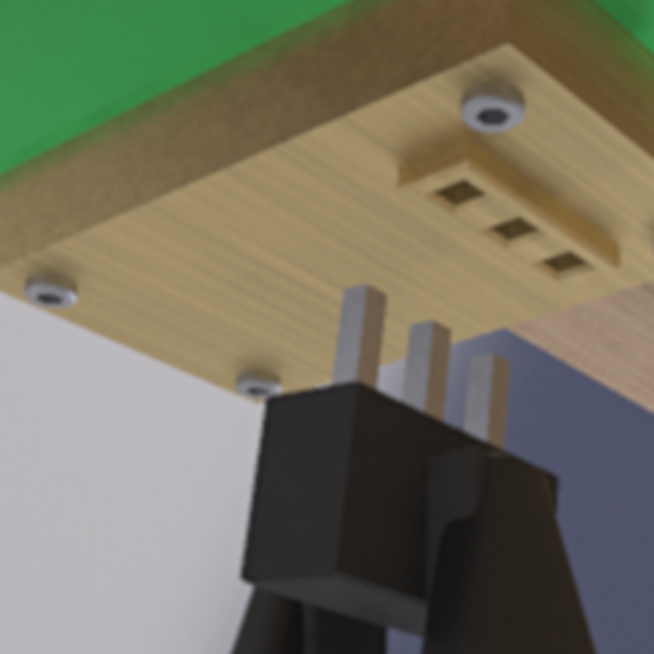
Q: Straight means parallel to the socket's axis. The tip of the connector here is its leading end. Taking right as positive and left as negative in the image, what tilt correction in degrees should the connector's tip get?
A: -5°

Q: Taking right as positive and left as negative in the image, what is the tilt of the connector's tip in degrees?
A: 5°

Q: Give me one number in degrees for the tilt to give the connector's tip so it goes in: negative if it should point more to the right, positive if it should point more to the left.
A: +5°

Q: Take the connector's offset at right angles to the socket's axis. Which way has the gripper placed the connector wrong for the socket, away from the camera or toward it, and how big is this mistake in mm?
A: Toward the camera, 9.5 mm.

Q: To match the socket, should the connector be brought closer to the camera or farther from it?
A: Farther

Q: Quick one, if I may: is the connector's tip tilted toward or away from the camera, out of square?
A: Toward

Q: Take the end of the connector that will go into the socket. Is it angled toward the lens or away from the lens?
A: Toward the lens

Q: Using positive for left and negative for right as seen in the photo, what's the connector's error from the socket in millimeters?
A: +7.0 mm

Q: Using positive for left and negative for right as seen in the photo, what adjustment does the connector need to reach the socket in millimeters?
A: -7.0 mm
